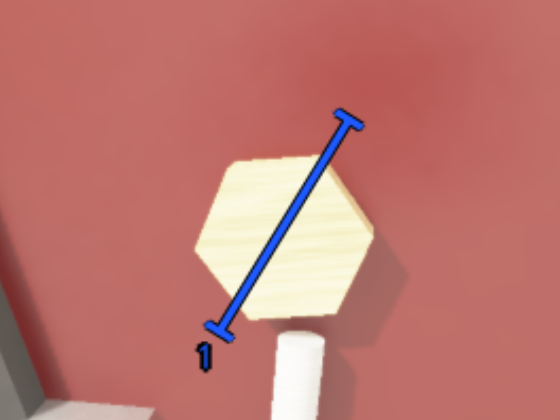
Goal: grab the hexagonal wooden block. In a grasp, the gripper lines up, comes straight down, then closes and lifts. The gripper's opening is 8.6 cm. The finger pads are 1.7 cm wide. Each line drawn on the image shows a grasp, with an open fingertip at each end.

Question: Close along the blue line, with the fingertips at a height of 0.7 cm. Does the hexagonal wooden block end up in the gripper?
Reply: Yes.
